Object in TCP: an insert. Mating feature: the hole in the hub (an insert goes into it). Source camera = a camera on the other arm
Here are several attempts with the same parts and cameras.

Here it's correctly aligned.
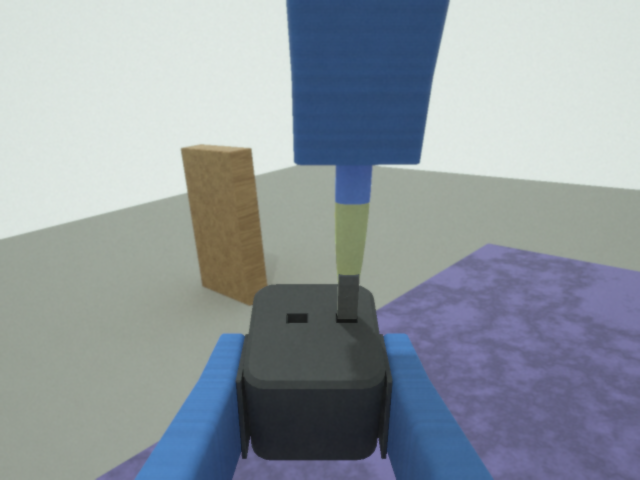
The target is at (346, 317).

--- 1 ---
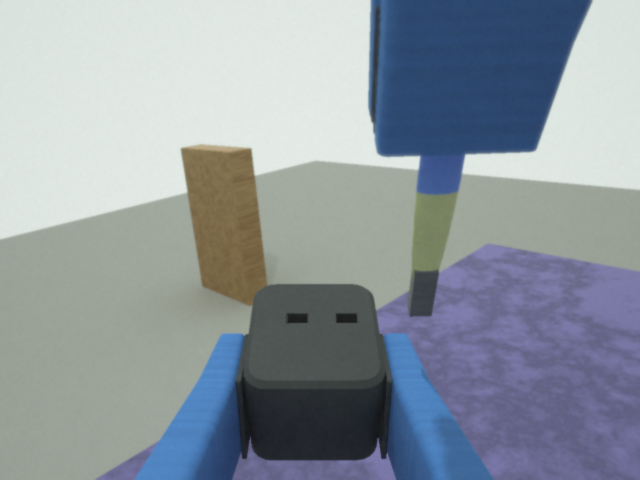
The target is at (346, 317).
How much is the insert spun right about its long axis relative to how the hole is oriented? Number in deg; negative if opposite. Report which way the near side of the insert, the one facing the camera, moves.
0

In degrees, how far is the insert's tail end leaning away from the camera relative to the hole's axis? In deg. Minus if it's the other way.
-7

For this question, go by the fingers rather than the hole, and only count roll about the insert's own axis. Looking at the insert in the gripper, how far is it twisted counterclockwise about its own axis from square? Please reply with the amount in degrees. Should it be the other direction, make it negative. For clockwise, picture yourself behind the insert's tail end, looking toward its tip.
0
